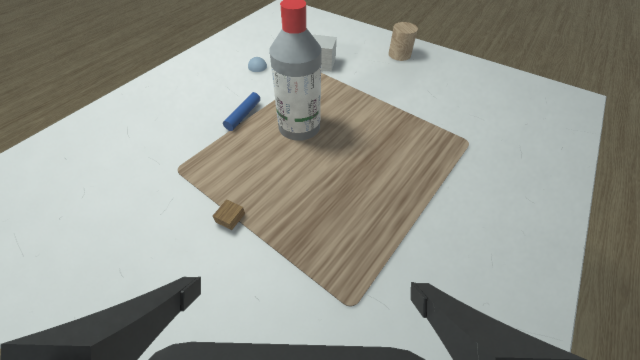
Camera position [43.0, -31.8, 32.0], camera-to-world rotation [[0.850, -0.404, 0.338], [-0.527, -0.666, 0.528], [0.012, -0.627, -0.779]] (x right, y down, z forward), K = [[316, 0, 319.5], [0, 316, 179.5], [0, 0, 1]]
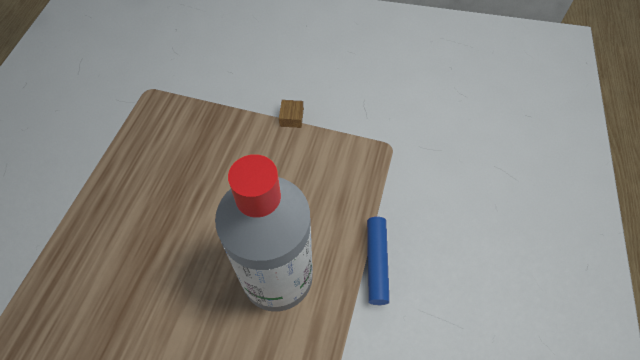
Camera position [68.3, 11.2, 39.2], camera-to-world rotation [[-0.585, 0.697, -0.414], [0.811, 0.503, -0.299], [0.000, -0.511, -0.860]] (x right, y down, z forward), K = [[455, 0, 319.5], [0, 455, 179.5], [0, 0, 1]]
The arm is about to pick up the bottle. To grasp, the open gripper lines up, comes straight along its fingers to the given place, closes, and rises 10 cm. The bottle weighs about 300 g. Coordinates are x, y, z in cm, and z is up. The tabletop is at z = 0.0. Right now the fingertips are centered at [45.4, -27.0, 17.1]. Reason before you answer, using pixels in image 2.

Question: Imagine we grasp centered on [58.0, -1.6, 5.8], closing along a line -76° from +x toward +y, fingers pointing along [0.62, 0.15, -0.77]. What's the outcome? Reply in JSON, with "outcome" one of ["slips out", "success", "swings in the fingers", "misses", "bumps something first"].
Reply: Open fingertips: [212, 201] and [322, 243]
Their height above the table: 5.8 cm
Way in: clear.
The fingers overlap it by 2.1 cm from their tips.
They meet a corner or a slope.
That's too steep for friction to hold.
Answer: {"outcome": "slips out"}
